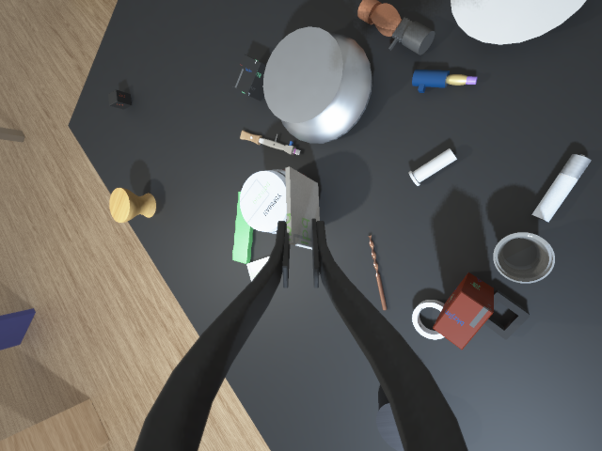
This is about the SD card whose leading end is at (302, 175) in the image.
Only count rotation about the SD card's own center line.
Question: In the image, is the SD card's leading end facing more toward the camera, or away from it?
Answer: Away
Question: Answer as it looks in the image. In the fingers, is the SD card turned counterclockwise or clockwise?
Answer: Counterclockwise
